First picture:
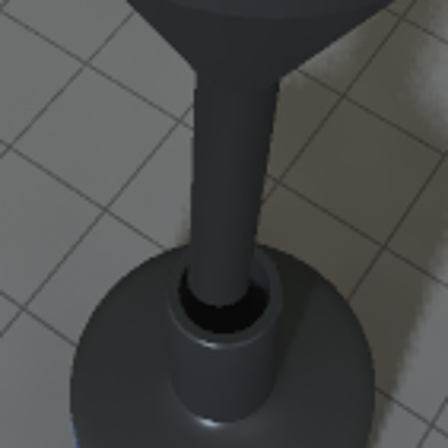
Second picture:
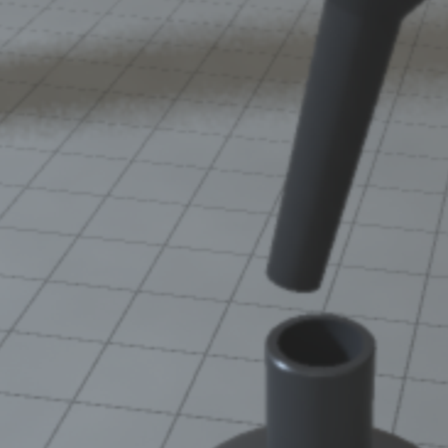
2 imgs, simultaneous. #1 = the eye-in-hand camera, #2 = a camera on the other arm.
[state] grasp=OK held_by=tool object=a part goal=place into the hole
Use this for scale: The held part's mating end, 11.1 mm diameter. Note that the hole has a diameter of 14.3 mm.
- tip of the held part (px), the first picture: (218, 280)
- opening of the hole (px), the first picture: (224, 289)
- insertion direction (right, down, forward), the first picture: [-0.03, 0.66, 0.75]
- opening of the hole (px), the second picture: (320, 342)
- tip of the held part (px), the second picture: (293, 277)
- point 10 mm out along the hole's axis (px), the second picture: (321, 289)
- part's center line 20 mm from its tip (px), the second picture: (324, 161)
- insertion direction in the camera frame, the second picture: [-0.06, 0.80, 0.60]
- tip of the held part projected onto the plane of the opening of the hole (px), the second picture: (293, 345)
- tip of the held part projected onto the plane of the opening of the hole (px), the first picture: (218, 317)
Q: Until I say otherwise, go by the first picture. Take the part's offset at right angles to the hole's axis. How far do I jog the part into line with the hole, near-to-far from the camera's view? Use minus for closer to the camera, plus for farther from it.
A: +4 mm
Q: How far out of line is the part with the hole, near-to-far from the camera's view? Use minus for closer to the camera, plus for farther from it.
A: -4 mm
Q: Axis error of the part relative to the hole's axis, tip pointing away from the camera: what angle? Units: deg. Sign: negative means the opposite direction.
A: -13
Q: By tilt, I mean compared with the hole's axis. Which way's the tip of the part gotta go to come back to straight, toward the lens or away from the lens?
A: Away
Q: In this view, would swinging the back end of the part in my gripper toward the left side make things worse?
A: No
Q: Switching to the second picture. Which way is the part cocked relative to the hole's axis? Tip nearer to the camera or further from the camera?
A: nearer
